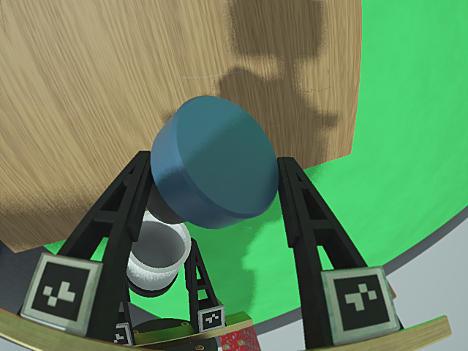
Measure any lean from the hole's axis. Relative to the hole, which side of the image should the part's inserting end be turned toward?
Right
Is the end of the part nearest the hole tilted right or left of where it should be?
left
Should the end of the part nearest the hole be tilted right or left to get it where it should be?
right
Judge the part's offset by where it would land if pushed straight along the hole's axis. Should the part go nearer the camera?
Yes
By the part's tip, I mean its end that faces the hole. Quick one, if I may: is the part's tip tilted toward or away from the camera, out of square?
Away
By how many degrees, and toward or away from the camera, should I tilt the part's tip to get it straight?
7 degrees, toward the camera.
